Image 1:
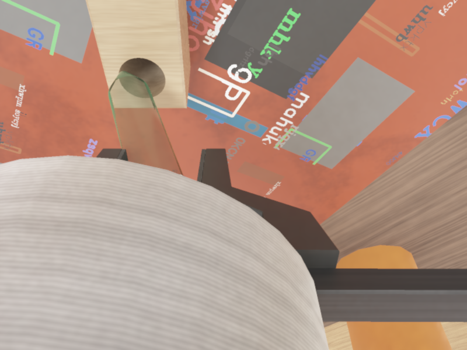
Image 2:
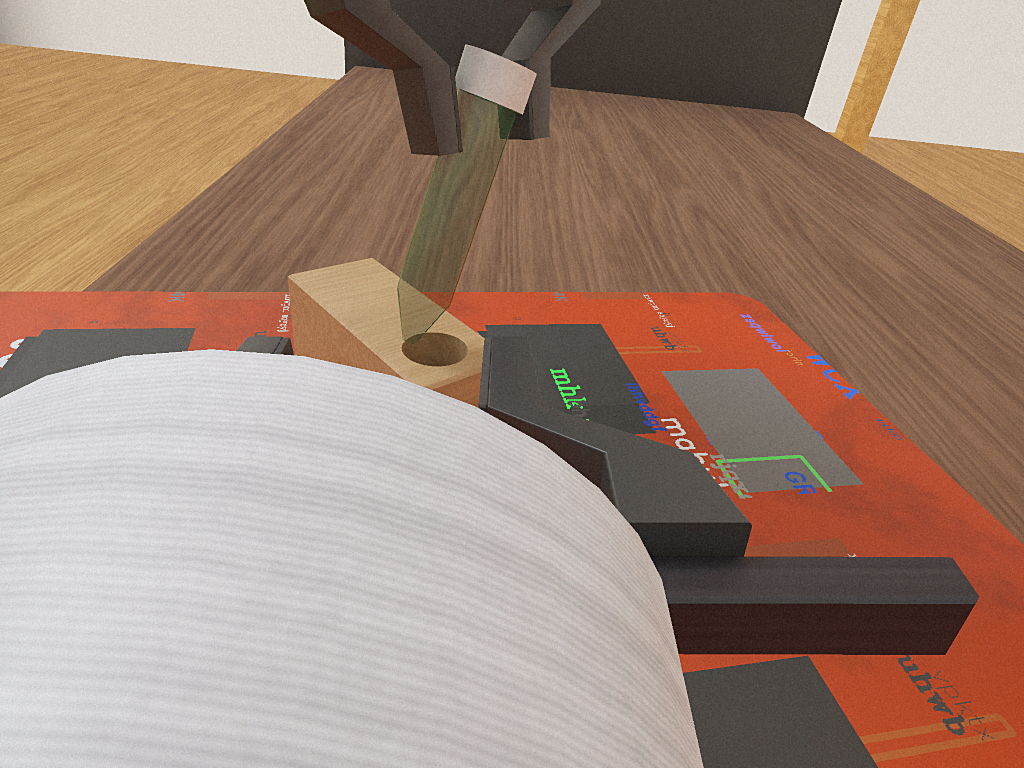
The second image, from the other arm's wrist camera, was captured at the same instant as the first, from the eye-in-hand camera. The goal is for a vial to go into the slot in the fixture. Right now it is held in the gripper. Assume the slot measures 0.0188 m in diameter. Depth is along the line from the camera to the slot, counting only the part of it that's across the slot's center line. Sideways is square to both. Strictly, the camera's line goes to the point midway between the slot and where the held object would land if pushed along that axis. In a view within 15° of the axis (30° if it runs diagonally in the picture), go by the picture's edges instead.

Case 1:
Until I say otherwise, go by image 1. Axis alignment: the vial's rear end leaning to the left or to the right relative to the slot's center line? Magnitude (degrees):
right, 18°

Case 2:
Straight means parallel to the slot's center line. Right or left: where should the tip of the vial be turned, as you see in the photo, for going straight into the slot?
right

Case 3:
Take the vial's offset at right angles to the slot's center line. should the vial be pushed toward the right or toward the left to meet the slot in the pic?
toward the right

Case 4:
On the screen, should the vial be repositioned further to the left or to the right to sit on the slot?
It should be repositioned further to the right.
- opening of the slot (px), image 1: (142, 78)
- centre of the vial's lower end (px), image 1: (123, 75)
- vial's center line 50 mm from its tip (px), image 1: (150, 159)
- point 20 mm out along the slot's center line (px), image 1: (134, 108)
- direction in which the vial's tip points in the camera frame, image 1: [-0.36, -0.69, 0.63]
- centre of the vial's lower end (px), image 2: (409, 340)
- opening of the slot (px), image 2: (434, 348)
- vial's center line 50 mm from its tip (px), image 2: (466, 164)
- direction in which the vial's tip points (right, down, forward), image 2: [-0.35, 0.87, 0.34]
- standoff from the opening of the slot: 2.8 mm
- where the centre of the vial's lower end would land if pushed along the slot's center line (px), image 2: (409, 349)
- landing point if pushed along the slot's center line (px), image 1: (124, 71)

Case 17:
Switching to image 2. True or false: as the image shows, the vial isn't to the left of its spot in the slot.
False
